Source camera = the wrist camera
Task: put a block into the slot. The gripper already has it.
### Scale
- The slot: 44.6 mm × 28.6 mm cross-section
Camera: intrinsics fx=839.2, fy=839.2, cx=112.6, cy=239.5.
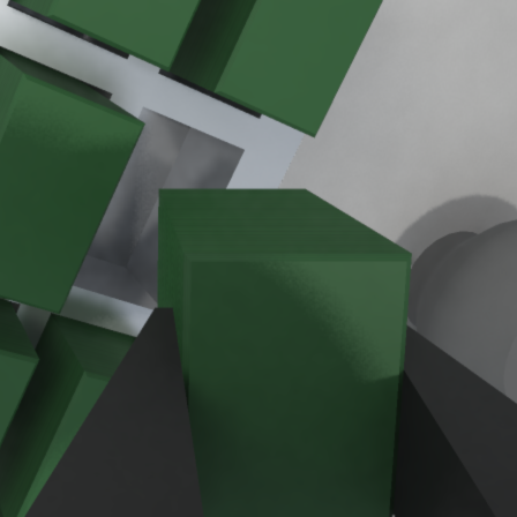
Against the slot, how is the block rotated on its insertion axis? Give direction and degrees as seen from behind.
Anticlockwise 23.6°
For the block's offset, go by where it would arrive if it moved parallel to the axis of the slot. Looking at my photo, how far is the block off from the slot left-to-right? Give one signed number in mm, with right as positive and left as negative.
-4.3 mm
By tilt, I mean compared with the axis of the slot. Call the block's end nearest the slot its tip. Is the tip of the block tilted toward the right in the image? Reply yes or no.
yes
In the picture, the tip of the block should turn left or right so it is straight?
left
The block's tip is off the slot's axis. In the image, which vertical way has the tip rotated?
Down
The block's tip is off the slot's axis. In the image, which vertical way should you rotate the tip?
Up
